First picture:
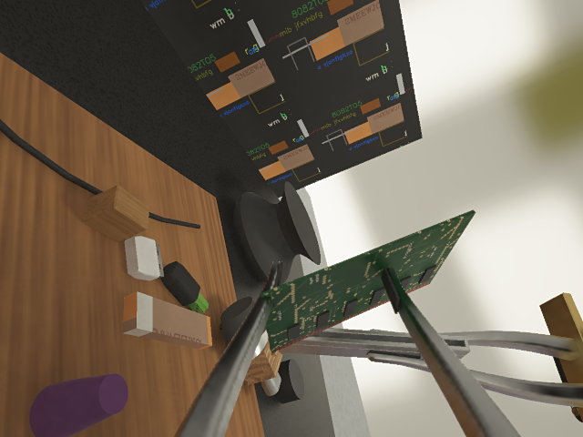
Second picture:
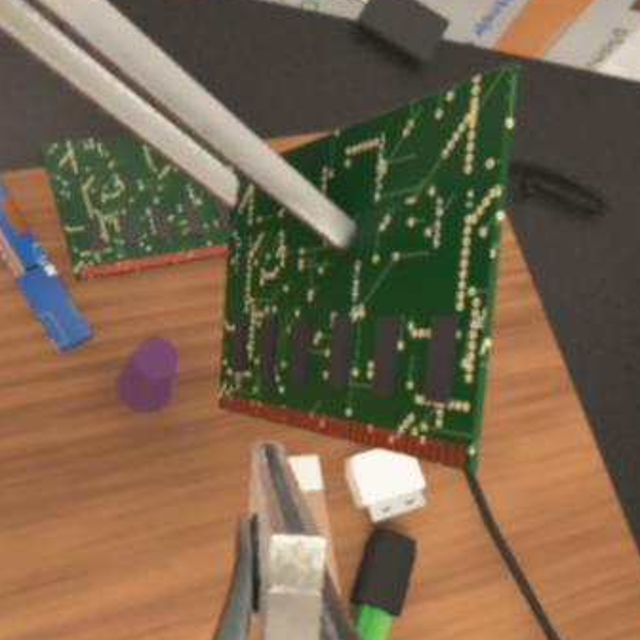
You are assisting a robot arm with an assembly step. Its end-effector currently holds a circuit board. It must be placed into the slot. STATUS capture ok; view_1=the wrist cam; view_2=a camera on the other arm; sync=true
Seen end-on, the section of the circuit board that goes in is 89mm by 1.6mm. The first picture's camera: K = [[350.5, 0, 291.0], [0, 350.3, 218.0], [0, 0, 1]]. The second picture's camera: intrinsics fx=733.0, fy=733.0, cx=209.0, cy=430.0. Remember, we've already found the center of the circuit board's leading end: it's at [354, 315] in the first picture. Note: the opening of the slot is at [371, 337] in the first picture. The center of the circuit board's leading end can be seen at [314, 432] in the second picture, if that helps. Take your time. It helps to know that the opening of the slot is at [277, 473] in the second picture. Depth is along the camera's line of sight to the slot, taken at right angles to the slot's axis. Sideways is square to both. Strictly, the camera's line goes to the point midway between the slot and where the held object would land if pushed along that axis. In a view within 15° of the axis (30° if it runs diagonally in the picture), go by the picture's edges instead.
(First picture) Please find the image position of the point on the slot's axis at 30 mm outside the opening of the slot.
[383, 314]
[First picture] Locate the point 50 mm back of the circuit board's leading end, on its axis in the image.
[371, 264]
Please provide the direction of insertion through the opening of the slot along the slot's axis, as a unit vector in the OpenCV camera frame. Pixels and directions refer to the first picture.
[0.02, 0.60, 0.80]
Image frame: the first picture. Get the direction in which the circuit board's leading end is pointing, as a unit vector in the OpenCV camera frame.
[0.01, 0.61, 0.79]
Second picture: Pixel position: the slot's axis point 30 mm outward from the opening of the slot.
[286, 321]
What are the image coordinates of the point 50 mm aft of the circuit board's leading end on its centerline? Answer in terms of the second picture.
[332, 186]
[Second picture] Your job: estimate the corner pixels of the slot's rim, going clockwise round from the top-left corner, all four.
[262, 442], [273, 442], [306, 531], [286, 530]
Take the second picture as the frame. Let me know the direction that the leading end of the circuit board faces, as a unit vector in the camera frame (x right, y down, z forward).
[-0.05, 0.99, 0.13]
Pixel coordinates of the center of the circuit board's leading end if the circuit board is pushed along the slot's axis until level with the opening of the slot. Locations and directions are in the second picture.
[312, 467]
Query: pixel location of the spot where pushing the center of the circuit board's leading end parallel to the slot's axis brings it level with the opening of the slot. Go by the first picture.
[352, 320]
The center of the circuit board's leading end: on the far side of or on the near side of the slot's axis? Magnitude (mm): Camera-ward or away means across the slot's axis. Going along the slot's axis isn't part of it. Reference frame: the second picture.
far side, 9.9 mm
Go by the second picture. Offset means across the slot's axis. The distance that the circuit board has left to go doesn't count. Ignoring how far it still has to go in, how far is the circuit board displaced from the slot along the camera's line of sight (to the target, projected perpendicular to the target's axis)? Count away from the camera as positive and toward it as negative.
+9.9 mm
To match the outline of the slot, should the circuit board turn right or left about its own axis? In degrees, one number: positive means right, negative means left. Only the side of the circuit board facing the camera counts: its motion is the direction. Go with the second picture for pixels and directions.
-27
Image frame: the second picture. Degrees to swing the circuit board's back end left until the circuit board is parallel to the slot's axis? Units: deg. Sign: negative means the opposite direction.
1
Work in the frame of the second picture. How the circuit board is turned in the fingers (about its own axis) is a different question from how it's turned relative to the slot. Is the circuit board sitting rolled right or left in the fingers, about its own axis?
right
